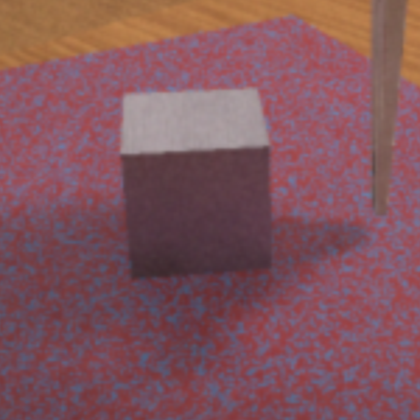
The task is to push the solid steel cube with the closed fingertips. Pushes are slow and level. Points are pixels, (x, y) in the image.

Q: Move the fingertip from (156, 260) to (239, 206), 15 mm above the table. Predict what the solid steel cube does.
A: It slides, and turns counterclockwise by about 25° (seen from above).
